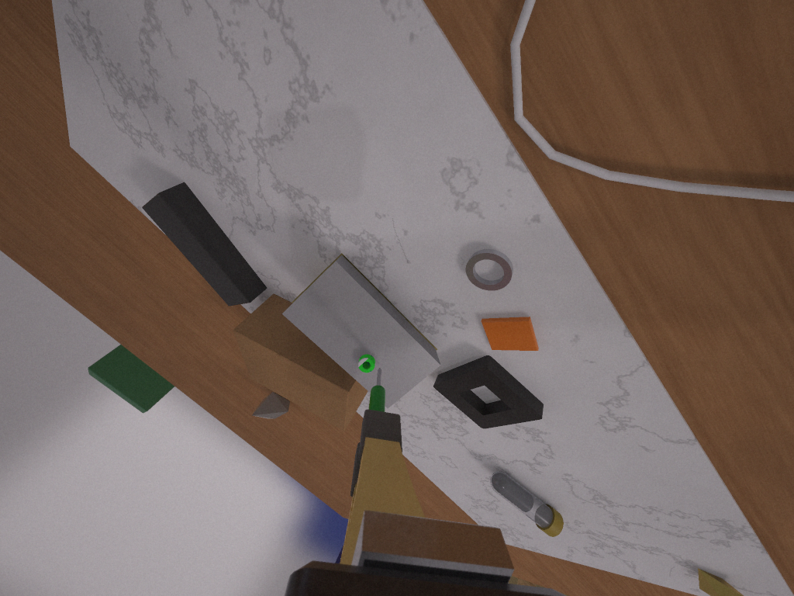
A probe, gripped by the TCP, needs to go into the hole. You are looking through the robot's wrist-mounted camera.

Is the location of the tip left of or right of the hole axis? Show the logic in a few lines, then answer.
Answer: Tip at (379, 367), hole at (366, 365)
Gap along the axis ≈ 0.2 mm
Pushed straight in, it lands at (379, 367)
Its miss has a component of 13.5 px right
Scale that way ≈ 1.61 px/mm
Offset = 13.5 / 1.61 = 8.4 mm
Final answer: Right
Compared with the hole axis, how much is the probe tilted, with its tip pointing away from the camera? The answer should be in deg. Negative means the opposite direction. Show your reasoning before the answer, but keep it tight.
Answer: If it were straight, the probe would be seen about 29° from end-on
It's seen about 24° from end-on
Its back end leans 29 - 24 = 5° closer to the camera, so its tip points farther from the camera
Final answer: 5
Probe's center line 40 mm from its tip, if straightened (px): (376, 408)
